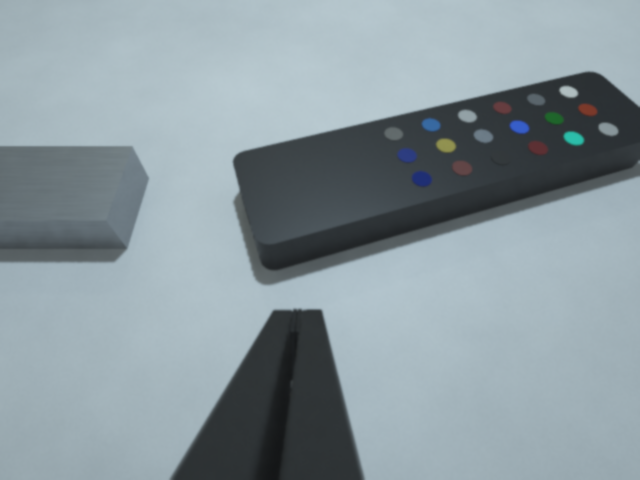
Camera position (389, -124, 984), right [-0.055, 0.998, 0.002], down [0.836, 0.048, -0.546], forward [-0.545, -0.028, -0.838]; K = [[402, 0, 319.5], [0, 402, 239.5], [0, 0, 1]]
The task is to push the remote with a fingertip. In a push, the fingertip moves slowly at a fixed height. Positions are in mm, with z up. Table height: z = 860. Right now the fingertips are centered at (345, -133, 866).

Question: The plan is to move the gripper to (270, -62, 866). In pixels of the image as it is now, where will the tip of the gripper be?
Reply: (490, 161)

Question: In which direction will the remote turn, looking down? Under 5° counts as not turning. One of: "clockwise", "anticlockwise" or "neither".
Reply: neither

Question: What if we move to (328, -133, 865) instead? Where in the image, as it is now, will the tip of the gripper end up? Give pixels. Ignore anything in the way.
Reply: (302, 279)

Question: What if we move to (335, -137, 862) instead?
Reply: (289, 303)

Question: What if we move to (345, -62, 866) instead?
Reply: (533, 343)
